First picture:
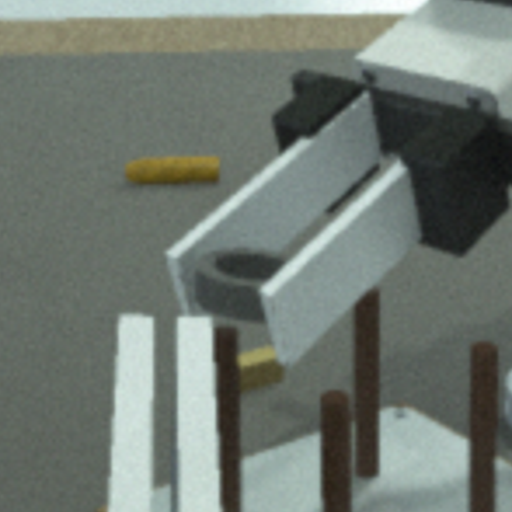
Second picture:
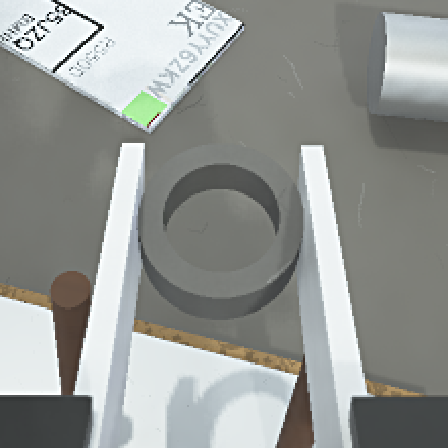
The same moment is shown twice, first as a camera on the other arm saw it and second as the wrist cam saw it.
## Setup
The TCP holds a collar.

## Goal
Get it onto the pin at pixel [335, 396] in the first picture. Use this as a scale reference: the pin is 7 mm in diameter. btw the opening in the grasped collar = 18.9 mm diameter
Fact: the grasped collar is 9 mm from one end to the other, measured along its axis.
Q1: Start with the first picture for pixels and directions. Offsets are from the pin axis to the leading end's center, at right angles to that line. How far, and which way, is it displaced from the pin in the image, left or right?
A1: 20 mm left
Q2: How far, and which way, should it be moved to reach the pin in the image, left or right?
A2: 20 mm right
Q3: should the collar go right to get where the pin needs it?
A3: yes
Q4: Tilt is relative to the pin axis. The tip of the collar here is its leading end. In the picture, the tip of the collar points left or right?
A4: left
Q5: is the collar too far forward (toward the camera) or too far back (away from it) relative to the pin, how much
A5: too far back, 16 mm
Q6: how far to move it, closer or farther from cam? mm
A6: closer, 16 mm
